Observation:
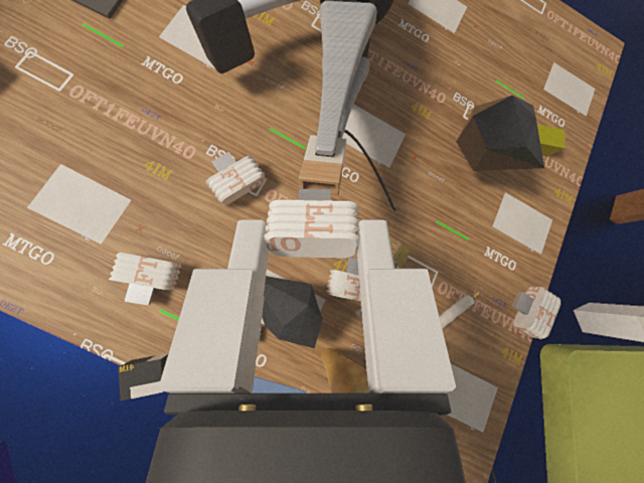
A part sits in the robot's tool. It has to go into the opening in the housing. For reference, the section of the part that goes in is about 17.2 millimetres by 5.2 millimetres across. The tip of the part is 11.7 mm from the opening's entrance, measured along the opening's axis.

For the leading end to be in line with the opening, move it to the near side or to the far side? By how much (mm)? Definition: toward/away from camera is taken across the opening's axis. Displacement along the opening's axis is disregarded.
8.1 mm to the far side
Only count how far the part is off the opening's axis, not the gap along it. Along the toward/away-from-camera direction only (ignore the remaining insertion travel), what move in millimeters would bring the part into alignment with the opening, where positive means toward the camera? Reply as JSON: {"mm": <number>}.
{"mm": -8.1}
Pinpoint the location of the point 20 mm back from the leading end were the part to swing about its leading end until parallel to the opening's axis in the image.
[308, 221]
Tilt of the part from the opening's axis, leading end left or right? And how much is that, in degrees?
7.2 degrees left
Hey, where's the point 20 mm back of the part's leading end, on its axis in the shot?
[313, 221]
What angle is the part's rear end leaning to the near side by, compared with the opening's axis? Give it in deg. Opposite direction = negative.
1.4
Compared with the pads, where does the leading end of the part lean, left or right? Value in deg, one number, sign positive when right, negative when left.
1.4
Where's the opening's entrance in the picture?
[319, 187]
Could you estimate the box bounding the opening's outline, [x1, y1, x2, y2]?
[302, 180, 335, 193]
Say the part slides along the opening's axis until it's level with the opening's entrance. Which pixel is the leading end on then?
[318, 177]
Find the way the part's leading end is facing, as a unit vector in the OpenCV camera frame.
[0.03, -0.84, 0.54]
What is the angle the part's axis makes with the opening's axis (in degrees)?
7.4
